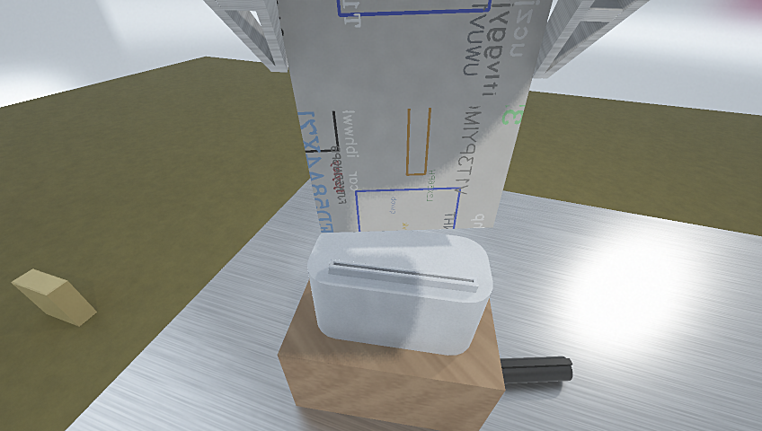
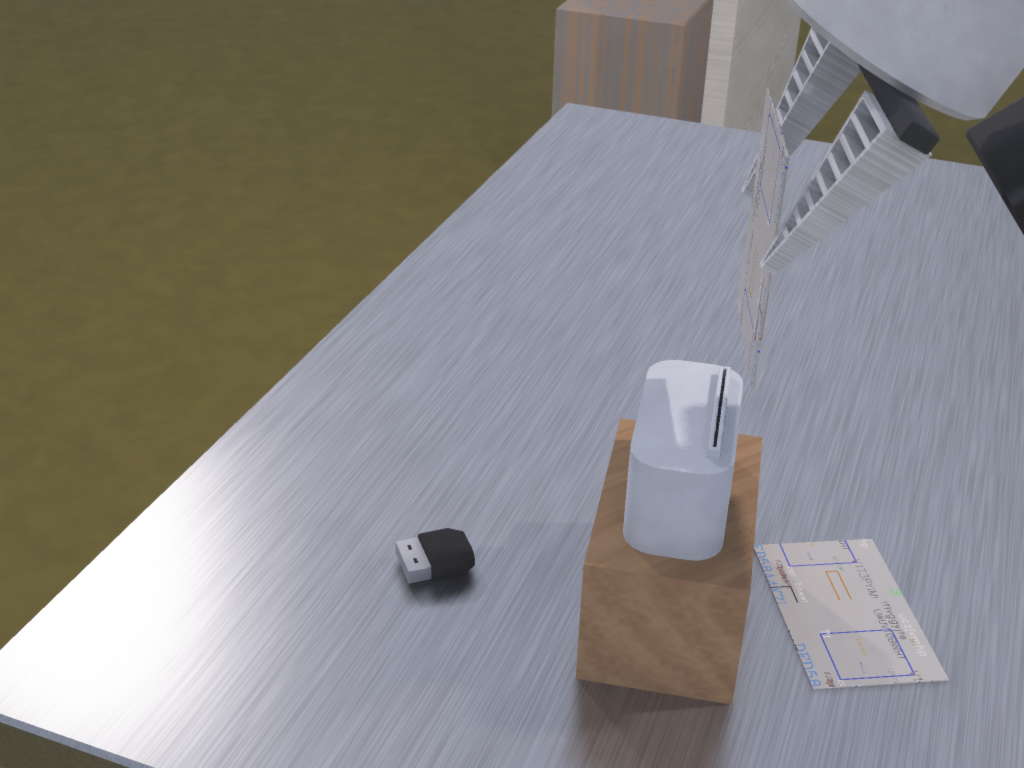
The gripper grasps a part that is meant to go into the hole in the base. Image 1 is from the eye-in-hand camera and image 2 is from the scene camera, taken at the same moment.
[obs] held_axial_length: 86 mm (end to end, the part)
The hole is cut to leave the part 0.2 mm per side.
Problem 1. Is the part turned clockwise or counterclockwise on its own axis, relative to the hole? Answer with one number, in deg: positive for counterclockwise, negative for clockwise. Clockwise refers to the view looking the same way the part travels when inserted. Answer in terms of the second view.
9

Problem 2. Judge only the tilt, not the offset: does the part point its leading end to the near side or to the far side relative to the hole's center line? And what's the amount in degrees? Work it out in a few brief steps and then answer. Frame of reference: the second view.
If it were straight, the part would be seen about 60° from end-on
It's seen about 57° from end-on
Its top leans 60 - 57 = 3° to the near side, so its leading end points to the far side
Answer: 3 deg to the far side
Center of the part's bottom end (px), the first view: (406, 229)
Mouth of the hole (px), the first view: (401, 271)
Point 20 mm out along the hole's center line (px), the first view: (406, 232)
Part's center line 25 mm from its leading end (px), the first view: (409, 158)
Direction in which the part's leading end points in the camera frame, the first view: [0.03, 0.79, 0.61]
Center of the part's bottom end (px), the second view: (745, 345)
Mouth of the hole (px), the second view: (720, 405)
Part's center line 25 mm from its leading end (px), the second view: (753, 285)
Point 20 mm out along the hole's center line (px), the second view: (726, 359)
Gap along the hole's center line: 26.5 mm
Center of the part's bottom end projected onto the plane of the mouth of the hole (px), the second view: (736, 407)
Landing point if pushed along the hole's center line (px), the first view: (401, 283)

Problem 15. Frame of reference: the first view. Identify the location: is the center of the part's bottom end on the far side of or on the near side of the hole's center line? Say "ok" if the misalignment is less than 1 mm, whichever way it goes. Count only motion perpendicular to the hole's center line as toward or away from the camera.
Near side
